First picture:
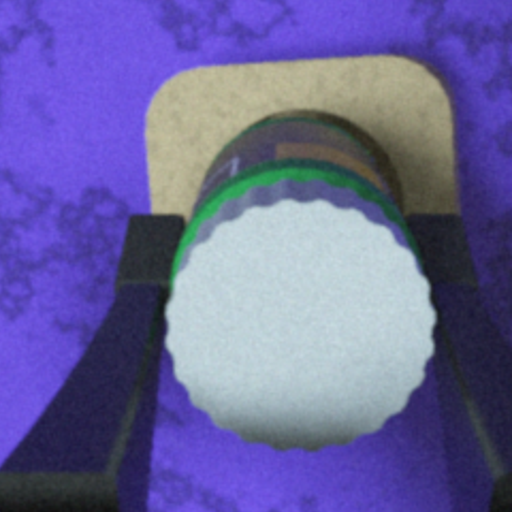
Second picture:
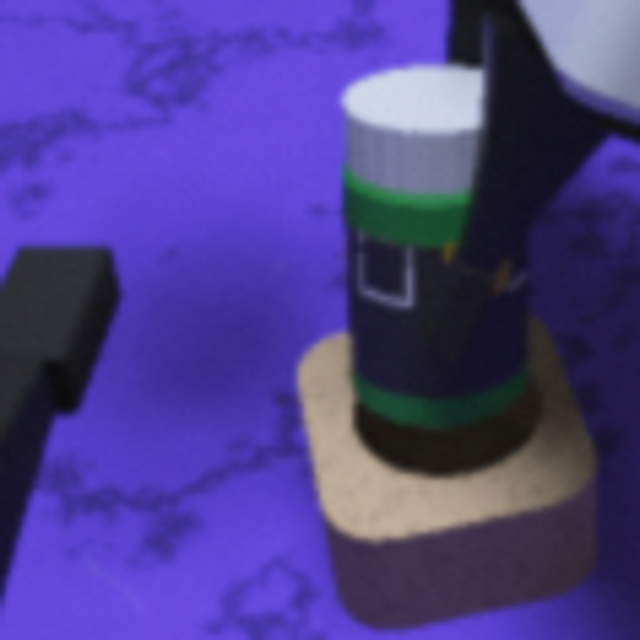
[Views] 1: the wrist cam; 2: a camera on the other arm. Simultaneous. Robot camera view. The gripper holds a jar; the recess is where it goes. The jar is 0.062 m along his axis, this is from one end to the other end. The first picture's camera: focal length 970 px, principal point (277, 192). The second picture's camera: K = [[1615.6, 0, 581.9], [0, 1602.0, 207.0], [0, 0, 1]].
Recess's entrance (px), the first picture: (304, 208)
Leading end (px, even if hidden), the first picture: (292, 208)
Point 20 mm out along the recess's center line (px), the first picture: (282, 227)
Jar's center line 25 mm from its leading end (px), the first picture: (295, 246)
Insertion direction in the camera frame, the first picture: [0.21, -0.15, 0.97]
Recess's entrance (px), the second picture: (447, 407)
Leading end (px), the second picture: (440, 385)
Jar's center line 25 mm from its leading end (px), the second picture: (437, 274)
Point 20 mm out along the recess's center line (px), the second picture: (441, 335)
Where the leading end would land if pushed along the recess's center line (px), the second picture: (442, 411)
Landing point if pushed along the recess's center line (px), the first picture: (300, 202)

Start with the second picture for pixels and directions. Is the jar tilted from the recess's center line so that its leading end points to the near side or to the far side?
Near side

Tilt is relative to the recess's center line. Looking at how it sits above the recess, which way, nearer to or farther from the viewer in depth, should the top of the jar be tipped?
Toward the viewer

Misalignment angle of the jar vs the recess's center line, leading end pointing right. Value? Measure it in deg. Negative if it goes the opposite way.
-3

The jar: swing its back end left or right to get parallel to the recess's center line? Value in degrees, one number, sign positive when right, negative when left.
-3

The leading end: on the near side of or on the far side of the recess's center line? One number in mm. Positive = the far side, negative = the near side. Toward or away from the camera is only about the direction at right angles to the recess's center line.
-0.9
